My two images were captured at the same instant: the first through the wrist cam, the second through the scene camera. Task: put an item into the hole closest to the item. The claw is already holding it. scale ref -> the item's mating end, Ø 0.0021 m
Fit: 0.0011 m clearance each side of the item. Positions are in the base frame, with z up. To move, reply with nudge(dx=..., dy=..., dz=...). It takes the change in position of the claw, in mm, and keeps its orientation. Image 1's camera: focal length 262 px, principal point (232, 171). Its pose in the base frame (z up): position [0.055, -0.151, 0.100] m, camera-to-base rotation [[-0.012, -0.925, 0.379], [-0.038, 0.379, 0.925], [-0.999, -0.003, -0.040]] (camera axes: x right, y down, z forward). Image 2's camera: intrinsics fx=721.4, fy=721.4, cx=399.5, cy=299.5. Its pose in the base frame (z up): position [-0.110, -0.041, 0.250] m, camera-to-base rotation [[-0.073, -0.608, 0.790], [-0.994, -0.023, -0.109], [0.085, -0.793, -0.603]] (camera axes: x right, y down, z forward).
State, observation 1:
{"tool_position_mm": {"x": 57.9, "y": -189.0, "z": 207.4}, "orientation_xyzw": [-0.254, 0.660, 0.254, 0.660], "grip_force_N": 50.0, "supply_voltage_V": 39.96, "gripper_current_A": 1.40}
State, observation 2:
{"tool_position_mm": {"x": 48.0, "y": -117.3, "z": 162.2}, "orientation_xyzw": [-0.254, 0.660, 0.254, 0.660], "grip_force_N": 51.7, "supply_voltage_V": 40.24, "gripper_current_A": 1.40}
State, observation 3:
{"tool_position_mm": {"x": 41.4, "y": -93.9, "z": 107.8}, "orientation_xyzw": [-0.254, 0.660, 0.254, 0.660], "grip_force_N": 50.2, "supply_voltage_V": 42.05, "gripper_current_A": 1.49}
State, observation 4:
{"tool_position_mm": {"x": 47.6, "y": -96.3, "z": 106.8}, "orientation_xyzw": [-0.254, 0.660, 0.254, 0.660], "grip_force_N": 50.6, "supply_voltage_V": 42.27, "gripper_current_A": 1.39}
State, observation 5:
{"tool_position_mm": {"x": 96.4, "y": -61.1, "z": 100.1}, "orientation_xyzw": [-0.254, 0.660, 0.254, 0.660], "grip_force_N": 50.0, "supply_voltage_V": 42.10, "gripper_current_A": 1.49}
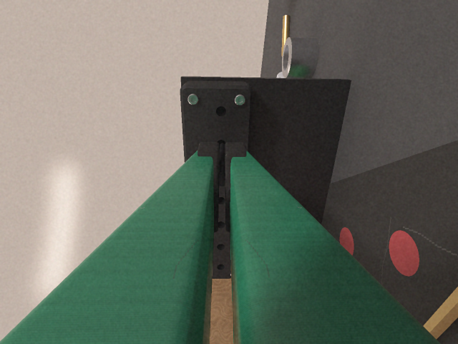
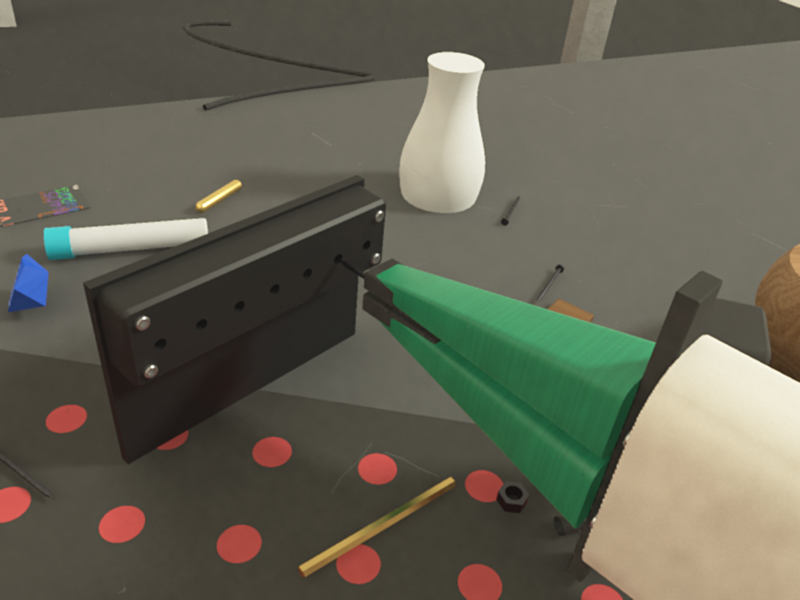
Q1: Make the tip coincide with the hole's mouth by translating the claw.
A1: nudge(dx=-0.3, dy=0.6, dz=0.6)

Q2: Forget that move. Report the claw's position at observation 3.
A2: {"x": 41.4, "y": -93.9, "z": 107.8}
